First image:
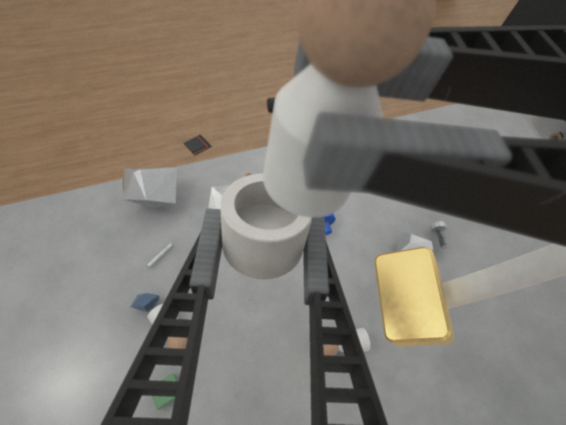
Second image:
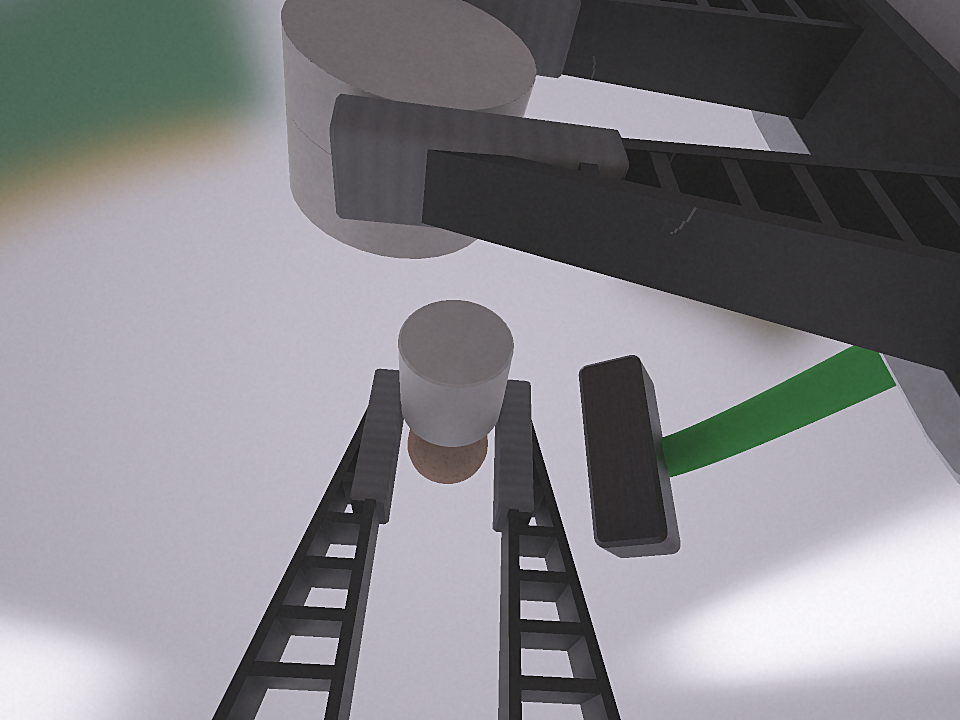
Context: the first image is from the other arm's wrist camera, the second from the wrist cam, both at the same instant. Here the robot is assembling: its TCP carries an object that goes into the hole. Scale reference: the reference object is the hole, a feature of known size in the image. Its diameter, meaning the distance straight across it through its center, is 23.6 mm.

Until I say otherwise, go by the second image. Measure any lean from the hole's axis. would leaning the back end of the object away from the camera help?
yes

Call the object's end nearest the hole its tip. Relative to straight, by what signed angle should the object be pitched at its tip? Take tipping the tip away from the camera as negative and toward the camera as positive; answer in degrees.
+1.5°

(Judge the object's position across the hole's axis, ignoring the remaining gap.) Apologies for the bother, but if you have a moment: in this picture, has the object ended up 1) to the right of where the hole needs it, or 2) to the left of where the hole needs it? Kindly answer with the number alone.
1

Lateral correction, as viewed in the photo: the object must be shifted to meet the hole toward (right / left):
Left

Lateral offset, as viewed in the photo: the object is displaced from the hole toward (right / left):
Right

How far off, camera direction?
7 mm too close to the camera.

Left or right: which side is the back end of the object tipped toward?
Right

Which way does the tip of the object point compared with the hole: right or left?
Left

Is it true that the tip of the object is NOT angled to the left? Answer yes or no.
no
